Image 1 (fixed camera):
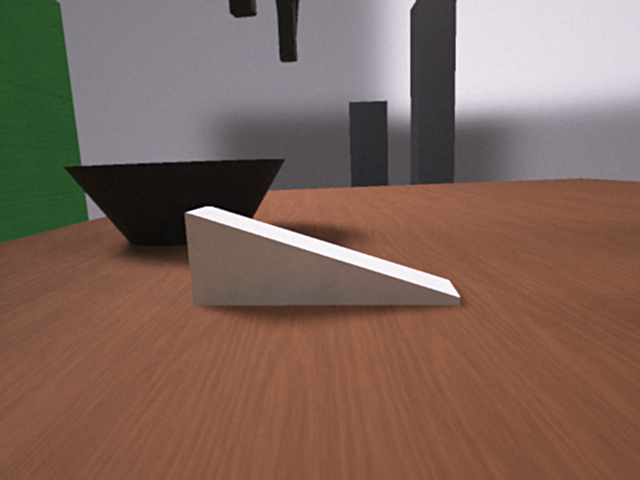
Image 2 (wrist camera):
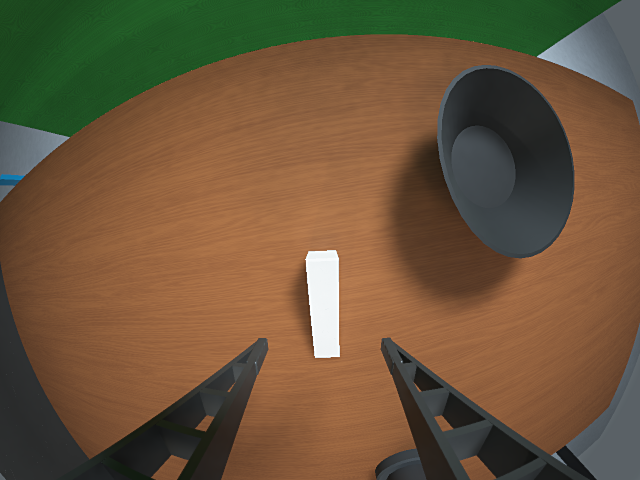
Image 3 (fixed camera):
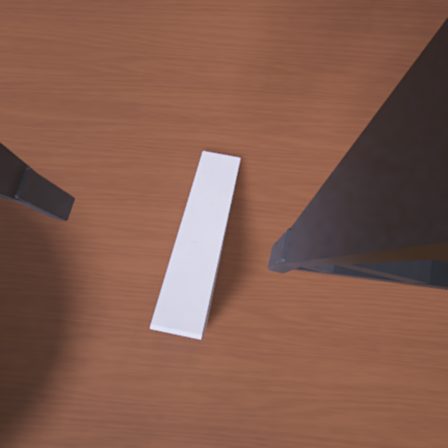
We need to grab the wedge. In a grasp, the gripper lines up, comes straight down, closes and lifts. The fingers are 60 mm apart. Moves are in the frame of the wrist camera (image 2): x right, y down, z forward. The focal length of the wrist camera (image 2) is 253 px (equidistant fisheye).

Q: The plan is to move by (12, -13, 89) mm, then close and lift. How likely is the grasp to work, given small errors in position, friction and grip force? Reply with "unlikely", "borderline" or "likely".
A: likely
